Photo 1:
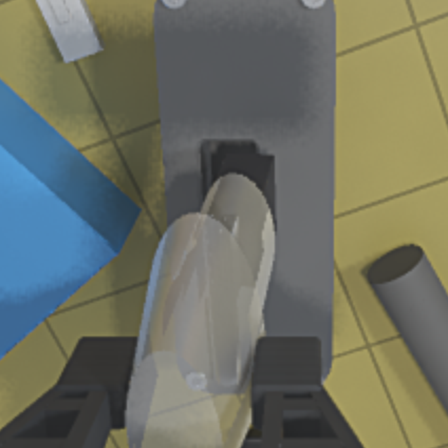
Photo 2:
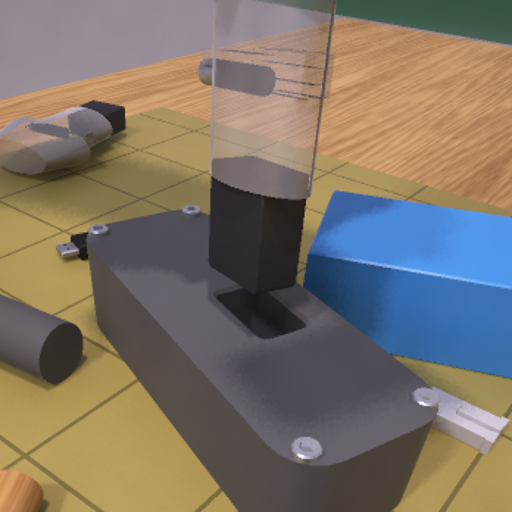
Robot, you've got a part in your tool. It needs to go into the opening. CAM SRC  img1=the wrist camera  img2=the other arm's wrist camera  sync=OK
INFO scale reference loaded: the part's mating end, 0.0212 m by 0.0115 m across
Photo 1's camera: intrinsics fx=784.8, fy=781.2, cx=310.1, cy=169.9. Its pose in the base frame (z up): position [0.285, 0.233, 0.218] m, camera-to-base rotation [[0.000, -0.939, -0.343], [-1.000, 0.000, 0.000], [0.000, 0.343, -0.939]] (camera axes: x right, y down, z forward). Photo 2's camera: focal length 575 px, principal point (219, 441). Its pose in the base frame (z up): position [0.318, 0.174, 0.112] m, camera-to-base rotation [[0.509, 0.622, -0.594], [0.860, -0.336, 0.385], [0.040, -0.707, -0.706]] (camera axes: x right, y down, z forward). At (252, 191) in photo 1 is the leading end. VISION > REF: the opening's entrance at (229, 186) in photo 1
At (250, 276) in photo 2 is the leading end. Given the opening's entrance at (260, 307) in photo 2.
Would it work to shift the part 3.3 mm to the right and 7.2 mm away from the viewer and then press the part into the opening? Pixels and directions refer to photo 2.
Not yet. Swing the part's rear end 8.7 degrees toward the viewer, pivoting on its leading end. Then make that move, and guide it straight in.
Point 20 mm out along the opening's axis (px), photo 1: (220, 217)
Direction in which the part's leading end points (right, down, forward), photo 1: [0.08, -0.46, 0.88]
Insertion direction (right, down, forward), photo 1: [0.00, -0.34, 0.94]
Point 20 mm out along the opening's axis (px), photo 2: (268, 235)
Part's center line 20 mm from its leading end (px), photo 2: (257, 187)
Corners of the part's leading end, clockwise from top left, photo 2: (209, 265), (246, 259), (294, 286), (254, 294)
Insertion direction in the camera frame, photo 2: [-0.04, 0.71, 0.71]
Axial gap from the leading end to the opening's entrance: 12.8 mm
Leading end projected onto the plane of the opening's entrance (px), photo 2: (246, 321)
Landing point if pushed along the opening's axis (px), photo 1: (255, 172)
